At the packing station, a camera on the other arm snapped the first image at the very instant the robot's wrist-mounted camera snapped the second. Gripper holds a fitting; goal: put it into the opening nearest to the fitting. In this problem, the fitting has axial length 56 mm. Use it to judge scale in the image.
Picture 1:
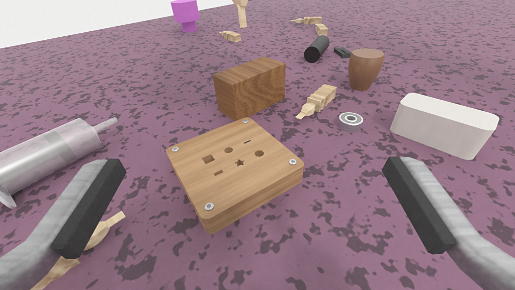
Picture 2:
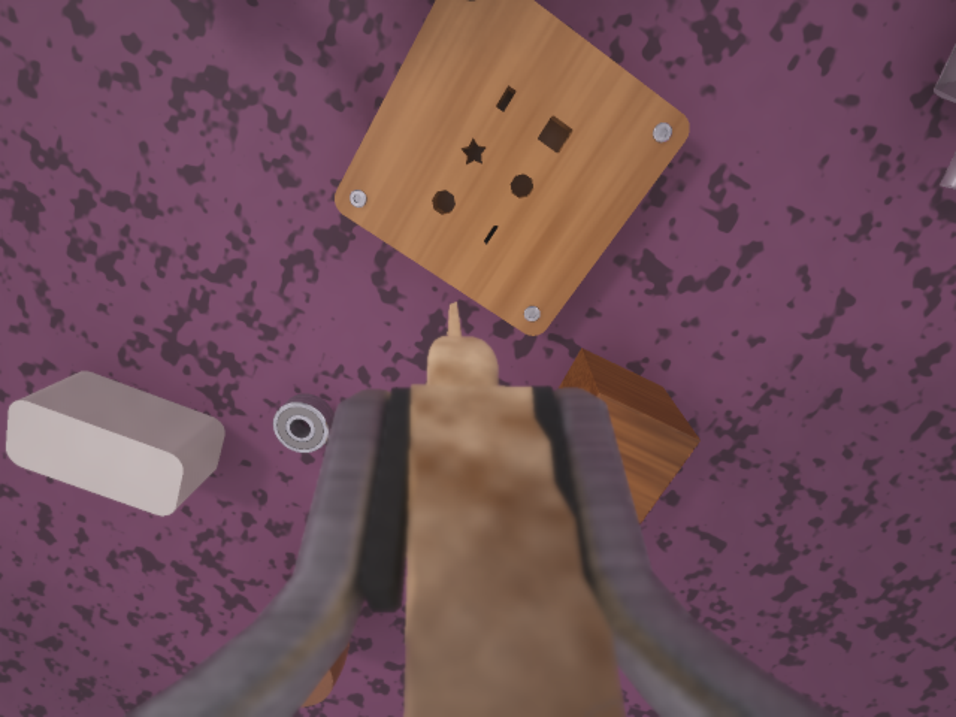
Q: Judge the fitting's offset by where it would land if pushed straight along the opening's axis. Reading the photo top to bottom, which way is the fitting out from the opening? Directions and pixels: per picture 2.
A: Toward the bottom
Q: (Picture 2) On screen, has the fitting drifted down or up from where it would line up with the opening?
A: Down
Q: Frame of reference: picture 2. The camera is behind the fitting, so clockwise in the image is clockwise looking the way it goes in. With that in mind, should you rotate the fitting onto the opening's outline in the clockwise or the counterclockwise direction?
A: Rotate it in the clockwise direction.
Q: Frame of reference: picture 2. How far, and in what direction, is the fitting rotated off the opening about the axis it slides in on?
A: 28 degrees counterclockwise
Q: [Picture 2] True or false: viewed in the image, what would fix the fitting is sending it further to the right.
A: True
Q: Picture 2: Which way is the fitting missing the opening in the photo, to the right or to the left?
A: It's missing it to the left.
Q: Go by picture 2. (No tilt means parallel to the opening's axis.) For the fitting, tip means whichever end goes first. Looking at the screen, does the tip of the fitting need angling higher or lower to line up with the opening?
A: Lower
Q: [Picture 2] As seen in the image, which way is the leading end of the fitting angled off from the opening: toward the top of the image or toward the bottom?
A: top
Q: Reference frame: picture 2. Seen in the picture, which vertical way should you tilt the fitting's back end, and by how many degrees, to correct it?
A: Up, 12°
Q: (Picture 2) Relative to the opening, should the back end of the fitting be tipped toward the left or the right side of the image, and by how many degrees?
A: Toward the left side, 9 degrees
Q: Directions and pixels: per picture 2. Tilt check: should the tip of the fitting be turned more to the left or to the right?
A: right
